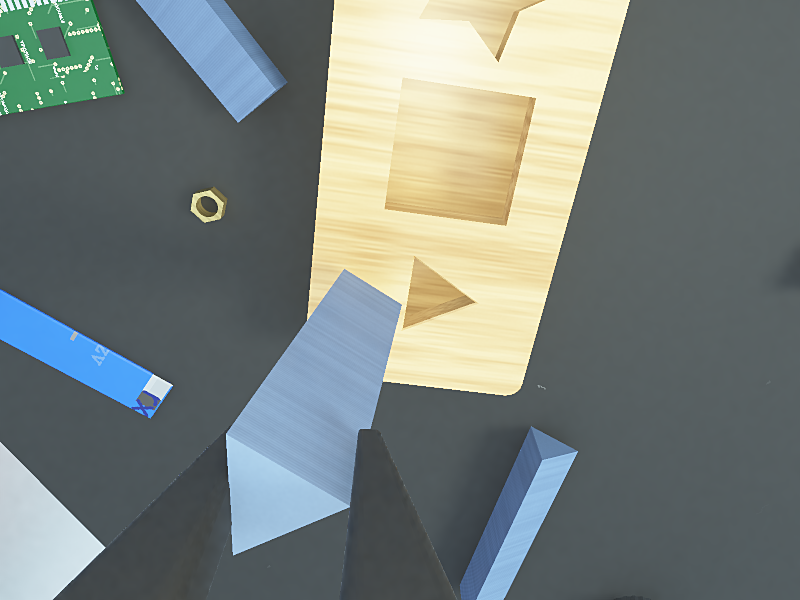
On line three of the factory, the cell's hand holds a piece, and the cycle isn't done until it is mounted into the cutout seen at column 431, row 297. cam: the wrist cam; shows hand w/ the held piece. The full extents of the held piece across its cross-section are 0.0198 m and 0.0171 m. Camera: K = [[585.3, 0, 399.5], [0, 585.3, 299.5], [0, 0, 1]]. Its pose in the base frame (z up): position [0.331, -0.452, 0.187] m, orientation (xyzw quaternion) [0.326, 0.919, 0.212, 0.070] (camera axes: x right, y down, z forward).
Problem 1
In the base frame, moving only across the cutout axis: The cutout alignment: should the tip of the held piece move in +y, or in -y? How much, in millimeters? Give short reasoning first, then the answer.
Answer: Move right ≈ 20.2 mm, along [-0.79, 0.62, 0.00]
Move away from the camera ≈ 1.5 mm, along [0.62, 0.79, 0.00]
y: 20.2 × 0.62 + 1.5 × 0.79 = 13.7 mm
=> +y, 13.7 mm
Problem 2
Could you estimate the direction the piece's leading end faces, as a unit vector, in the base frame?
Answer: [0.03, 0.18, -0.98]
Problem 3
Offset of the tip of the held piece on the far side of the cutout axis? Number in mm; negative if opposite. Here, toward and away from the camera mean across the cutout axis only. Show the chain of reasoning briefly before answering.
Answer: Leading end at (363, 302), cutout at (431, 297)
Gap along the axis ≈ 5.7 mm
Pushed straight in, it lands at (364, 294)
Its miss has a component of 4.4 px toward the camera
Scale that way ≈ 2.99 px/mm
Offset = 4.4 / 2.99 = 1.5 mm
=> -1.5
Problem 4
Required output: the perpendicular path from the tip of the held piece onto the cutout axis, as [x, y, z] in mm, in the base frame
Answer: [-15.0, 13.7, 0.0]
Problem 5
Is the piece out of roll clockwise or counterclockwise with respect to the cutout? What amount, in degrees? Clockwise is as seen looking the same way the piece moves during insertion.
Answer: Counterclockwise, 7 deg
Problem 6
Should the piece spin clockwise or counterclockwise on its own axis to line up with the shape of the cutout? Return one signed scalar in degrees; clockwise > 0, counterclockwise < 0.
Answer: +7
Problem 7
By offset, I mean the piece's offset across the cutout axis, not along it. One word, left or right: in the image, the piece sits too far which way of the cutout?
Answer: left
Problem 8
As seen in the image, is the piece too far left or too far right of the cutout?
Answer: Too far left
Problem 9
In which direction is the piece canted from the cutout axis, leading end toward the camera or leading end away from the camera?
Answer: Away
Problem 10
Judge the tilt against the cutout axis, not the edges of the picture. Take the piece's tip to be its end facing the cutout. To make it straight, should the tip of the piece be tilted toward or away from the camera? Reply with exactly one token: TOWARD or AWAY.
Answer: TOWARD
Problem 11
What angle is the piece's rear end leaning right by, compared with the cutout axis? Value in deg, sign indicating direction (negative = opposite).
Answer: -5
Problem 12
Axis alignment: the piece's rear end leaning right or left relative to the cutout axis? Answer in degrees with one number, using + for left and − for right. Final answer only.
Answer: +5
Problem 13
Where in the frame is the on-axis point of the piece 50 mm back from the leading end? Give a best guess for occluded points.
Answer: (330, 371)
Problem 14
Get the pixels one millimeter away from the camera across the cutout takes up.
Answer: 3.0
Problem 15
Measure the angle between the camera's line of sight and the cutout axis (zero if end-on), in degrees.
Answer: 26 deg
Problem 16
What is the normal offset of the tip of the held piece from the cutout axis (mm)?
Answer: 20.3 mm
